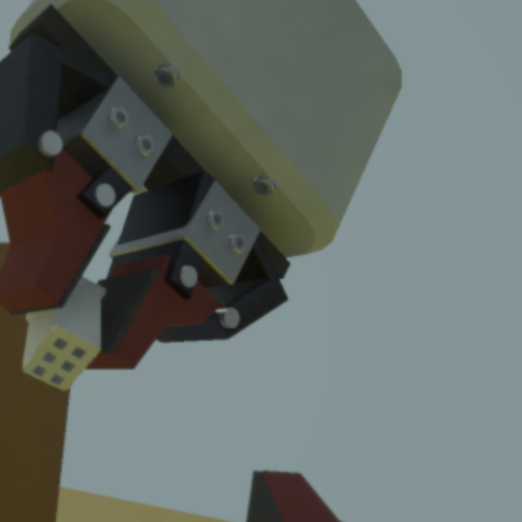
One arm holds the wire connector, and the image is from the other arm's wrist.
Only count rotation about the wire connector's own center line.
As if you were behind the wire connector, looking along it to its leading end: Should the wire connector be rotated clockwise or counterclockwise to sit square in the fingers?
Counterclockwise
